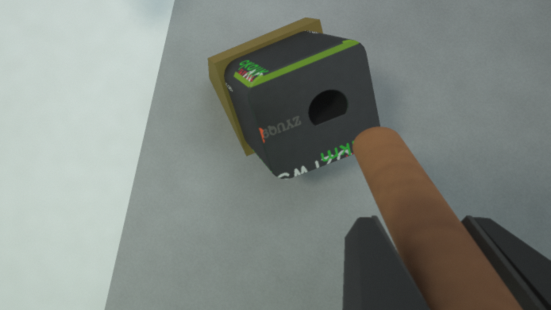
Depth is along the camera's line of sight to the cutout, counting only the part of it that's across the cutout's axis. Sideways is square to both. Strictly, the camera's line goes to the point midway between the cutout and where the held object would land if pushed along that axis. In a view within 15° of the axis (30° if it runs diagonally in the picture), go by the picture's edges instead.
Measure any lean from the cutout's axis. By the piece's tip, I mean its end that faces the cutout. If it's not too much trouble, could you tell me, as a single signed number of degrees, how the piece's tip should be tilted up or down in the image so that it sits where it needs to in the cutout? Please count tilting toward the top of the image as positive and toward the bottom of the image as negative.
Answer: -16.0°
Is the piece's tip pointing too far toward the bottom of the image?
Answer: No
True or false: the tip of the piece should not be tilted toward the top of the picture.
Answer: True
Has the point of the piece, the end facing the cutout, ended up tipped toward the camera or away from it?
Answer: Away from it
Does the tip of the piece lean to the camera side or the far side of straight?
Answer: It leans to the far side, by 12.8°.
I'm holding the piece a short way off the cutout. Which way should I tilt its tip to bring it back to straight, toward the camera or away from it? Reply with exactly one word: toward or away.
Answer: toward
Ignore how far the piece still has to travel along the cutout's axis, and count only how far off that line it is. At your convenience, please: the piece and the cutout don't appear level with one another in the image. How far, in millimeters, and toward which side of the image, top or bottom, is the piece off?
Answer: Toward the bottom, 1.9 mm
